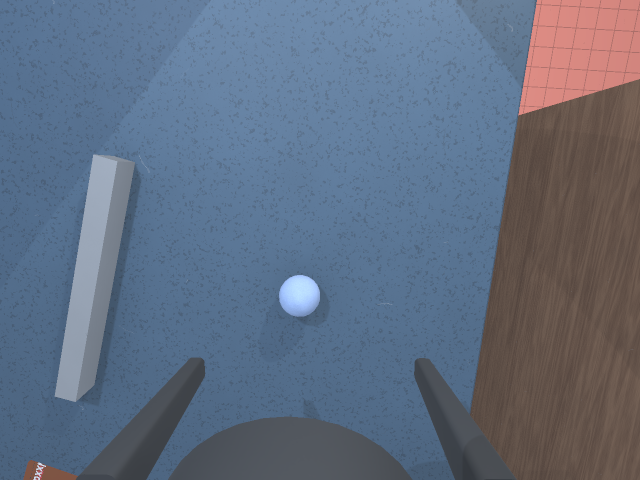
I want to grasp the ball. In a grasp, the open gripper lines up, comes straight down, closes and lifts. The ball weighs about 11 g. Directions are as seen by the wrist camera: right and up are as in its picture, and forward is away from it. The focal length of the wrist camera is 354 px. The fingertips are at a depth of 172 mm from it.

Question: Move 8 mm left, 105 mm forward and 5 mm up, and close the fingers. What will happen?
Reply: It slips out of the fingers as they lift.

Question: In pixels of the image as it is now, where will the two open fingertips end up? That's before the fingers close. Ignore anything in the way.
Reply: (238, 312) and (368, 312)
